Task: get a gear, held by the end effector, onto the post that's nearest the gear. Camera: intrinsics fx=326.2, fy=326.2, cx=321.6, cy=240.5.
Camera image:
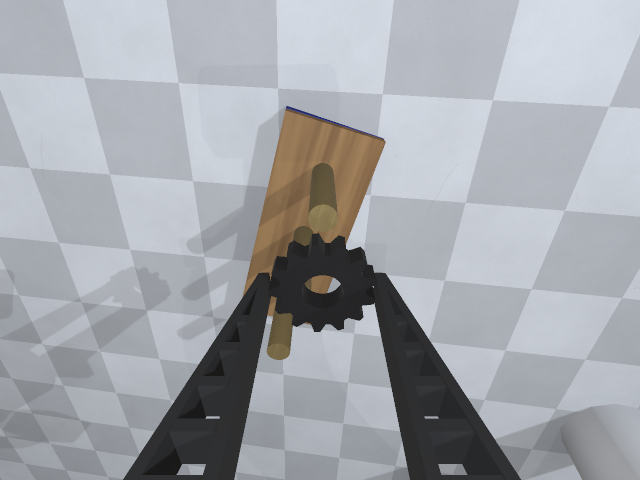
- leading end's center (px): (322, 278)
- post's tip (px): (323, 218)
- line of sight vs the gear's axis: 36°
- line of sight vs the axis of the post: 26°
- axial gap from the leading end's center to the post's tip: 34.4 mm
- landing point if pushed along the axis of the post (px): (322, 228)

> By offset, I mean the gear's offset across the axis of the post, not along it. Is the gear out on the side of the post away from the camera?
Yes

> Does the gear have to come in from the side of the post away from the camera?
Yes

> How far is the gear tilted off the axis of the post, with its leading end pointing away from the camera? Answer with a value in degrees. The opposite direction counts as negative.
0

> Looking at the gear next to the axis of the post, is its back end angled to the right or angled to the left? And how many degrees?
0°
